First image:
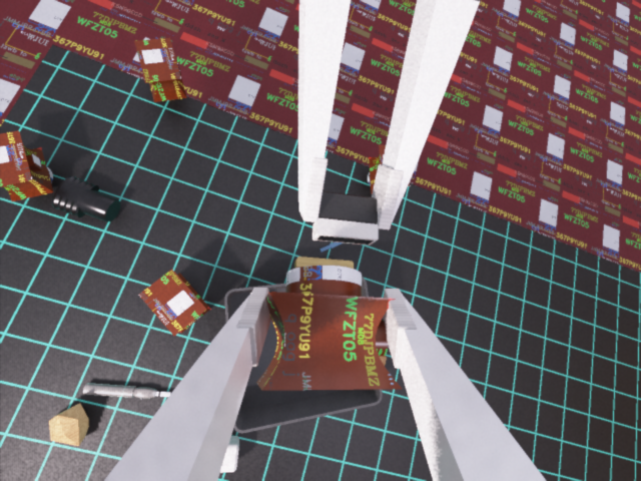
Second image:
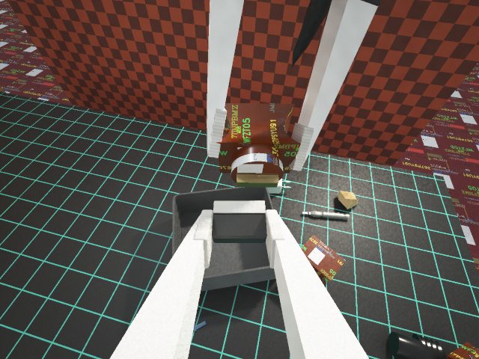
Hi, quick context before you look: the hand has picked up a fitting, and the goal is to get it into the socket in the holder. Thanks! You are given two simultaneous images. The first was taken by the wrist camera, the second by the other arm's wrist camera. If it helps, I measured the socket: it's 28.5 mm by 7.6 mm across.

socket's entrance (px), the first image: (345, 240)
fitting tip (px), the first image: (324, 260)
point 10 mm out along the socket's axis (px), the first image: (345, 259)
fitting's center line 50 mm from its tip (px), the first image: (323, 372)
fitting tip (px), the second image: (257, 185)
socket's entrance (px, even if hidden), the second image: (239, 204)
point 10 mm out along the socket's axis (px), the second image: (239, 191)
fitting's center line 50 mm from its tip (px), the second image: (255, 127)
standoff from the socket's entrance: 12.5 mm
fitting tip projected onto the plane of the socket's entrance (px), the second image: (258, 201)
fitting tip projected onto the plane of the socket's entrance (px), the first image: (324, 236)

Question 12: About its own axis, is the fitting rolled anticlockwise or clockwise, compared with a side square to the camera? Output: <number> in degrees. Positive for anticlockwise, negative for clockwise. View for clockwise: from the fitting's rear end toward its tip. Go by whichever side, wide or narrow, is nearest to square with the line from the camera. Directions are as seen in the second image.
5

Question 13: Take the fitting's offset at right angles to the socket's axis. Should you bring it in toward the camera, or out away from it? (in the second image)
Out away from it

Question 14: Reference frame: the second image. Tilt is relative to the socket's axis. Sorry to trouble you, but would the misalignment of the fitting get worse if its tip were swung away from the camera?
Yes

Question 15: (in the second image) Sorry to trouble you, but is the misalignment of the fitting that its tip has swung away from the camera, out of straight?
Yes

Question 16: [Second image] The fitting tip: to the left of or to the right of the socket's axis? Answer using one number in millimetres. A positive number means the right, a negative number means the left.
12.1

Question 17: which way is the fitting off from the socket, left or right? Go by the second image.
right

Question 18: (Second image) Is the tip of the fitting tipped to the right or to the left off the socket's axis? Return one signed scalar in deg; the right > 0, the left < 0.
-1

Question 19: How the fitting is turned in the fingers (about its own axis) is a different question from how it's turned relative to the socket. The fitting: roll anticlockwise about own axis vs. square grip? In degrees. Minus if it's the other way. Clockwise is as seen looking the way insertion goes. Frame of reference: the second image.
-15
